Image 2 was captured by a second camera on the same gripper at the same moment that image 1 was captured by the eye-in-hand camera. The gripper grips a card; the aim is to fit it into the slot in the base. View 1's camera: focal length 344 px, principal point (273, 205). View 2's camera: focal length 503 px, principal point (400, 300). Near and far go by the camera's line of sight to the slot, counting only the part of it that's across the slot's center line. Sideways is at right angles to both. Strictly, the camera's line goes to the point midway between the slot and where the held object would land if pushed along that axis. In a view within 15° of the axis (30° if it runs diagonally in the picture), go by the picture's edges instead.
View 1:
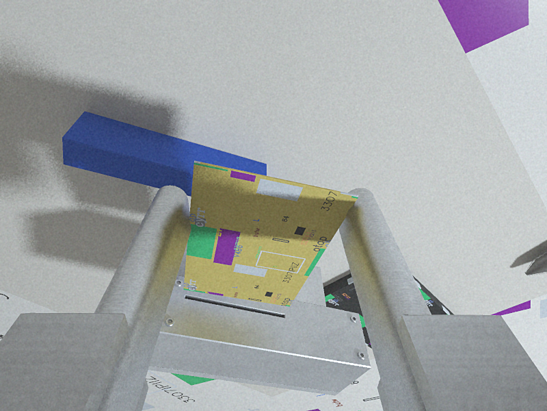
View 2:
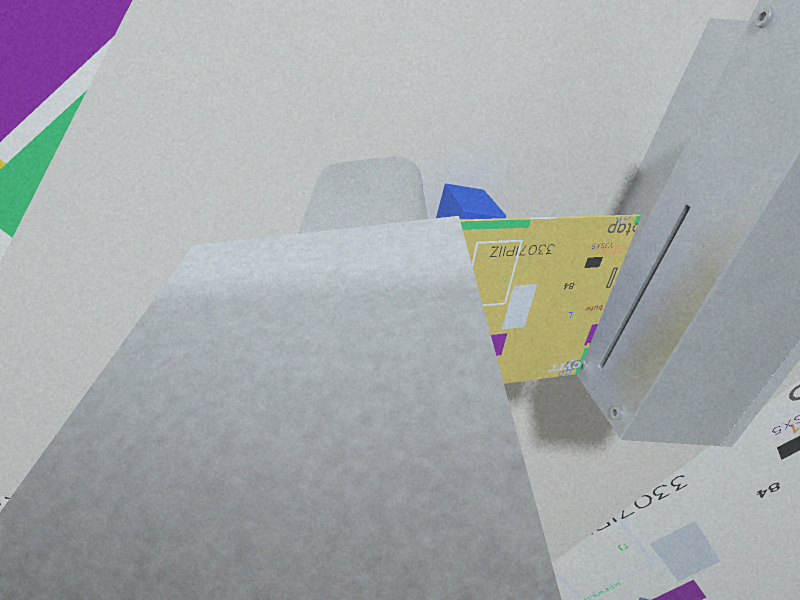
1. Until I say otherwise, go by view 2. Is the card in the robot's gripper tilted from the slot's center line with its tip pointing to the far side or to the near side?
far side

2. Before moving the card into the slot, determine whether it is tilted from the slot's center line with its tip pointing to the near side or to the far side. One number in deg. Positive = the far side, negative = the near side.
3

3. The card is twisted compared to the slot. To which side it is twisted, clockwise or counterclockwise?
Clockwise

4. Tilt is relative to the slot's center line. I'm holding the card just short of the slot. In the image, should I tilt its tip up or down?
Down

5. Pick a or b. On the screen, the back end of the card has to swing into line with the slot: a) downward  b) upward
b
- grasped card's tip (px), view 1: (237, 297)
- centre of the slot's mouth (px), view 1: (237, 306)
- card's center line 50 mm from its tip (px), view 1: (257, 242)
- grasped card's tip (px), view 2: (606, 302)
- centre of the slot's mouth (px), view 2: (639, 293)
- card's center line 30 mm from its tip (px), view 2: (512, 310)
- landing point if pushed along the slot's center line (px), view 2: (639, 306)
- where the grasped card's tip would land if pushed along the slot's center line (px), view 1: (231, 309)

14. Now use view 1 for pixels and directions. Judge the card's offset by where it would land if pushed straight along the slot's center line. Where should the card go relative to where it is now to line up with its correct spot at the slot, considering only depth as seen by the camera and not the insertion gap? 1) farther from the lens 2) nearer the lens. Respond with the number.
1

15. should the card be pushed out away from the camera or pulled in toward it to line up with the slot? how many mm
pushed out away from the camera, 3.2 mm

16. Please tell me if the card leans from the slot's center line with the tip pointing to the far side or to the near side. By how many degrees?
far side, 10°

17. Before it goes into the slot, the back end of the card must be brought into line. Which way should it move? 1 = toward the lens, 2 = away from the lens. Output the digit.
2

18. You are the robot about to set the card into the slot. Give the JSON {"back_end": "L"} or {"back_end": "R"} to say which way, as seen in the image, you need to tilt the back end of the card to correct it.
{"back_end": "R"}

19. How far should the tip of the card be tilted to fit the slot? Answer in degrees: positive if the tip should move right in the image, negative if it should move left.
-5°
